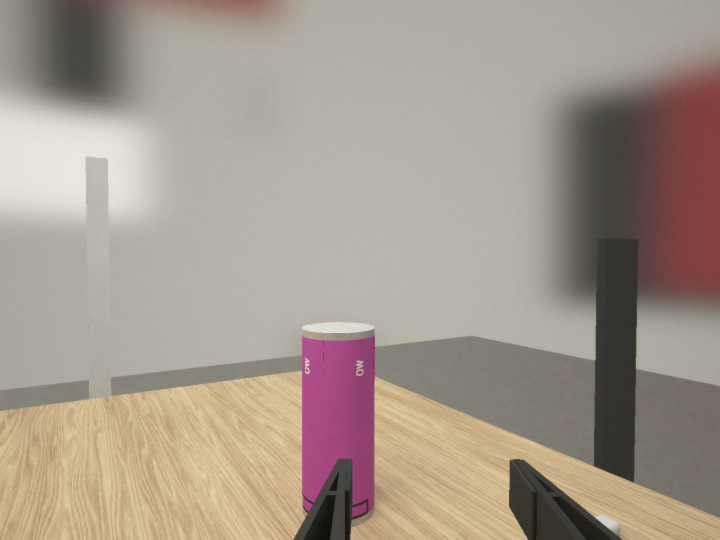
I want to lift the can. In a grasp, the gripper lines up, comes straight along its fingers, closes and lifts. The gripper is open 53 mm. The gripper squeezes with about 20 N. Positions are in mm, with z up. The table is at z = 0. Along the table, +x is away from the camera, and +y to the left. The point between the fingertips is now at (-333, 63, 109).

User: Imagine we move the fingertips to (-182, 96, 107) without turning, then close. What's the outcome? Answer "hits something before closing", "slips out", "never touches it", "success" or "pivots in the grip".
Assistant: never touches it

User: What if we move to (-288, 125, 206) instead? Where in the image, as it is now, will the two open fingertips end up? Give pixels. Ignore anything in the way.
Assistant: (210, 207) and (334, 207)

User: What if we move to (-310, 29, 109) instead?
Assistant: (442, 453) and (579, 454)

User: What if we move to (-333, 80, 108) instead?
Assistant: (304, 486) and (460, 486)

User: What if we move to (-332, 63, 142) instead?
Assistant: (352, 384) and (509, 385)

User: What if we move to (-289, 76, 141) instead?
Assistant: (325, 359) and (448, 360)

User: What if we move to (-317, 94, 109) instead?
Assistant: (272, 461) and (414, 462)

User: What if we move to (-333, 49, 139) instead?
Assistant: (395, 393) and (553, 393)

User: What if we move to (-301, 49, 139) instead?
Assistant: (389, 370) and (520, 371)
